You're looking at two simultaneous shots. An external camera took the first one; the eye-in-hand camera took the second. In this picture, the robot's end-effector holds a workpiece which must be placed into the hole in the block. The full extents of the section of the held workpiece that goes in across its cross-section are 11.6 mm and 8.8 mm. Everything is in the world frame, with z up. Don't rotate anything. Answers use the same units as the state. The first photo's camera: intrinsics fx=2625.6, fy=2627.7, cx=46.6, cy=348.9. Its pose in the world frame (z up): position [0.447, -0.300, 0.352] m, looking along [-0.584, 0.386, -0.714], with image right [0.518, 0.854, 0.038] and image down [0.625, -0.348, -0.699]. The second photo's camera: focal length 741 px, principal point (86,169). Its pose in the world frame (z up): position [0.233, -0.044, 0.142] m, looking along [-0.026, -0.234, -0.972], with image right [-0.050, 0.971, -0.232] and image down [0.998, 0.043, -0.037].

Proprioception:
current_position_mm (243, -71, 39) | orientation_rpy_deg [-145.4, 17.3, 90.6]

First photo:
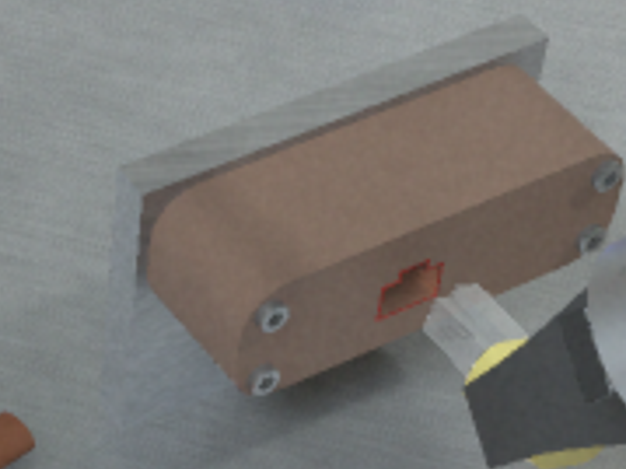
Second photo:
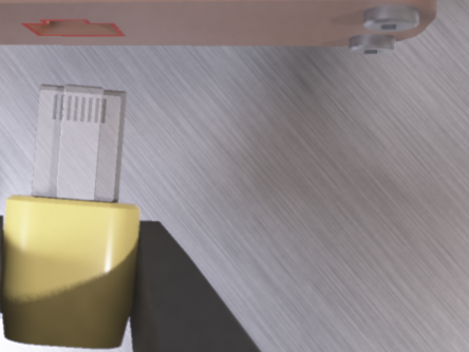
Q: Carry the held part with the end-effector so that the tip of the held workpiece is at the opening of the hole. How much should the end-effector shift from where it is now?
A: (-9, -2, -2)
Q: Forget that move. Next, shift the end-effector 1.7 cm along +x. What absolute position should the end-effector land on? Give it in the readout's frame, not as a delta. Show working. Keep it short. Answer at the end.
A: Now at (243, -71, 39)
Move by (17, 0, 0)
x: 243 + 17 = 260
y: -71 + 0 = -71
z: 39 + 0 = 39
Answer: (260, -71, 39)
